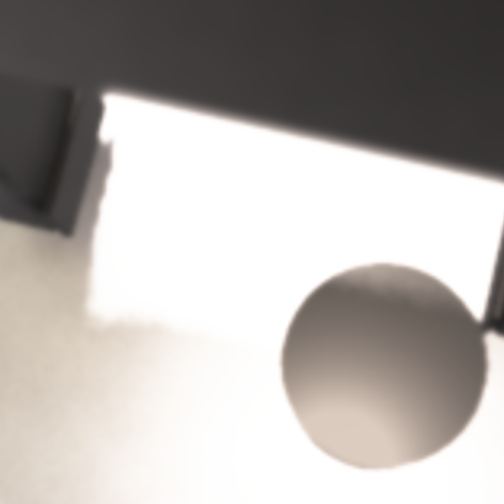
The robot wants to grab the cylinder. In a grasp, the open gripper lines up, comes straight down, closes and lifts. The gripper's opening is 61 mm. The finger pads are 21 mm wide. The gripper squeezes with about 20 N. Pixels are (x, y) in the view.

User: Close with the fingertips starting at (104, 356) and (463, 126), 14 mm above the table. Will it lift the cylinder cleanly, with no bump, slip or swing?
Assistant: No.
